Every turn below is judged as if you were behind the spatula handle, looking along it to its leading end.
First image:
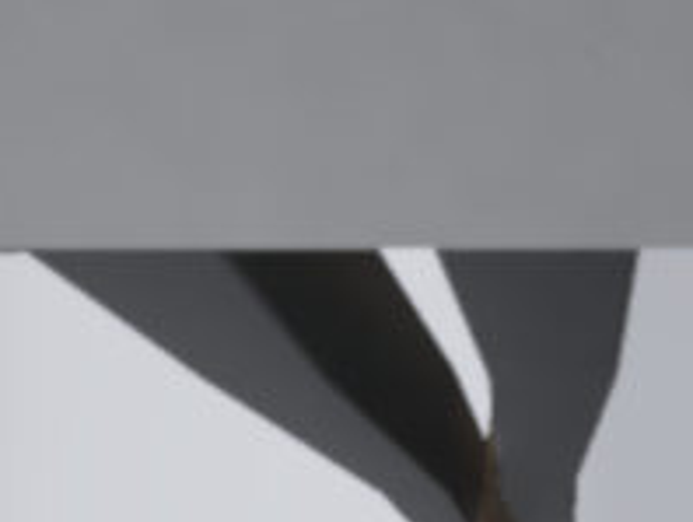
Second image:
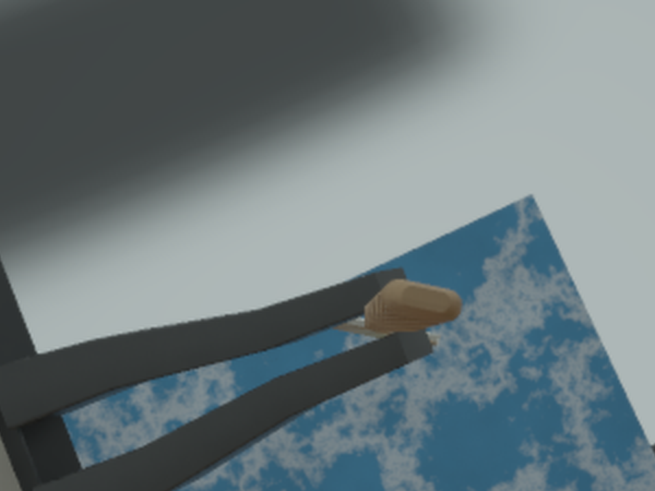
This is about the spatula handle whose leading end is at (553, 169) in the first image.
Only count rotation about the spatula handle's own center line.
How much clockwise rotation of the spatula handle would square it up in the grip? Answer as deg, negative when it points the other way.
+32

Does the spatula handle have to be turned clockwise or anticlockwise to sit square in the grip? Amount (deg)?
clockwise, 32°
